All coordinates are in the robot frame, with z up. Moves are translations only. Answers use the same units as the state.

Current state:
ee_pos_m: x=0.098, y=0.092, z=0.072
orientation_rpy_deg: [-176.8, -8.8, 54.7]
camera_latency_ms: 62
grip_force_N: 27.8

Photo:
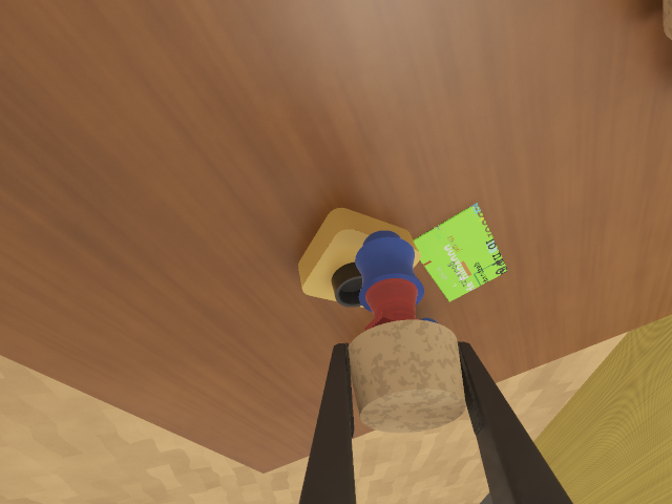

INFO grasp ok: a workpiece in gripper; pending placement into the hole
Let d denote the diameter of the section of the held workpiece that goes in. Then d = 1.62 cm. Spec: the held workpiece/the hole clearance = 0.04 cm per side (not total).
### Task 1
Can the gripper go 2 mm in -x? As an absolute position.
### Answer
x=0.096, y=0.092, z=0.072
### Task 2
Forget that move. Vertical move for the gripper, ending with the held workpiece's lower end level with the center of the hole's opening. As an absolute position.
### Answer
x=0.098, y=0.092, z=0.071
